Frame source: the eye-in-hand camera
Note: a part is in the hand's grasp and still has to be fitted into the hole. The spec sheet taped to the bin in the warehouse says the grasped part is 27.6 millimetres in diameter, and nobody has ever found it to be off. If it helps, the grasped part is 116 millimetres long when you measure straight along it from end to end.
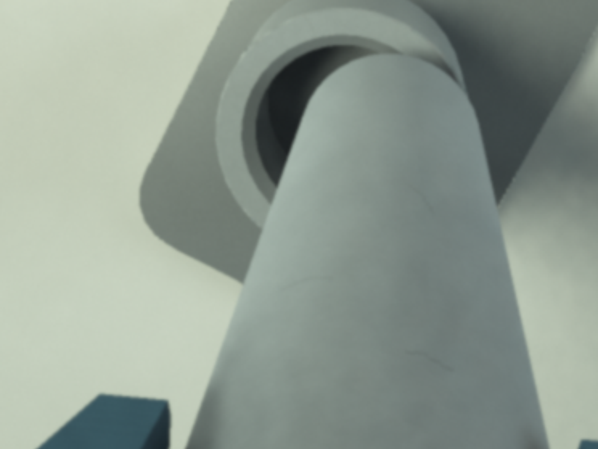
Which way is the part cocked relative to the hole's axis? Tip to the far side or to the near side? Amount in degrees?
0°
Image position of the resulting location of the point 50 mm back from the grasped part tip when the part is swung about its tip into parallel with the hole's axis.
[386, 269]
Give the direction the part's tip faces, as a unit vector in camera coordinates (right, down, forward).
[0.08, -0.11, 0.99]
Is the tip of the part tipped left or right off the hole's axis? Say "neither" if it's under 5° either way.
neither
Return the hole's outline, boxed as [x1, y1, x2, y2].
[254, 47, 433, 223]
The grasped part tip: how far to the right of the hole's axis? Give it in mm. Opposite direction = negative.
+7.2
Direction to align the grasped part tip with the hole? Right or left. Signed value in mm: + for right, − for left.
-7.2
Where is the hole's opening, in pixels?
[343, 136]
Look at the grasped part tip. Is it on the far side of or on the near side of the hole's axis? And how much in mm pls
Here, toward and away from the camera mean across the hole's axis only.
near side, 1.5 mm
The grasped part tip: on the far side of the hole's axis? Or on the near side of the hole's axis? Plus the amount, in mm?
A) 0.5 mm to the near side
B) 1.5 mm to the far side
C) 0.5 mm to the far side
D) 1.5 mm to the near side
D
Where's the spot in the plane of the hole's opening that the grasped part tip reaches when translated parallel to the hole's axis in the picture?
[389, 132]
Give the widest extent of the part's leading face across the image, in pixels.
180 px
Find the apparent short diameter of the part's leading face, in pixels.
173 px
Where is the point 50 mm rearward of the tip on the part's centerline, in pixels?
[381, 272]
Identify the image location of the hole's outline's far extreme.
[334, 222]
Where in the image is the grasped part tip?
[389, 142]
